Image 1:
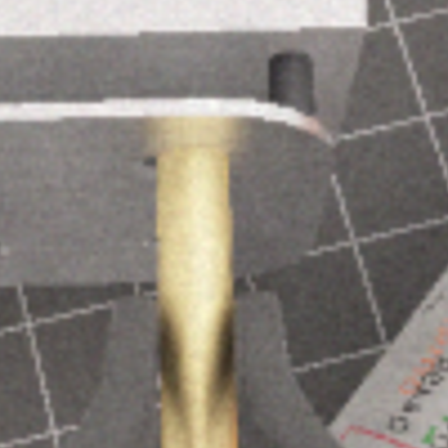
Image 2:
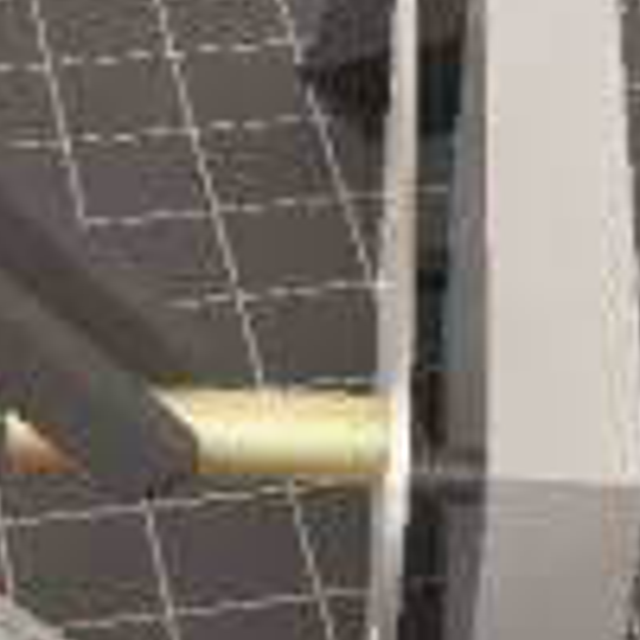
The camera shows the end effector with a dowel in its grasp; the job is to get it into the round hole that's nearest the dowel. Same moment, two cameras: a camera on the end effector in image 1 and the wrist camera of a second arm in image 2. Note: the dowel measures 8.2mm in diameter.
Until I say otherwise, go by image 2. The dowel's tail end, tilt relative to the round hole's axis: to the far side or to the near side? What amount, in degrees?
0.0°

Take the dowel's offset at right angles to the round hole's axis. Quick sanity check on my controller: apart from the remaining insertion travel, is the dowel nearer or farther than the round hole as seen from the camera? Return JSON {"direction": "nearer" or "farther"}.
{"direction": "nearer"}

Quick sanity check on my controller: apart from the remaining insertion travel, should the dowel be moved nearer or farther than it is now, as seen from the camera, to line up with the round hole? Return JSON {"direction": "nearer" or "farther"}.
{"direction": "farther"}
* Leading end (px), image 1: (192, 160)
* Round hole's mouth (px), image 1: (171, 168)
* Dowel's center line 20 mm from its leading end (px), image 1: (196, 329)
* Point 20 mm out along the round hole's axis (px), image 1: (174, 334)
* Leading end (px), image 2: (385, 440)
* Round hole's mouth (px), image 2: (385, 441)
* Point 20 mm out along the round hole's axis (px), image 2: (176, 431)
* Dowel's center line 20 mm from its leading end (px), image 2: (172, 430)
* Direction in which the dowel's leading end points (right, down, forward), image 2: [1.00, 0.05, 0.01]
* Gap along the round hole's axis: 0.1 mm
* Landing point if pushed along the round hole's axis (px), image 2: (386, 440)
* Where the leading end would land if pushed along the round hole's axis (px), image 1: (192, 159)
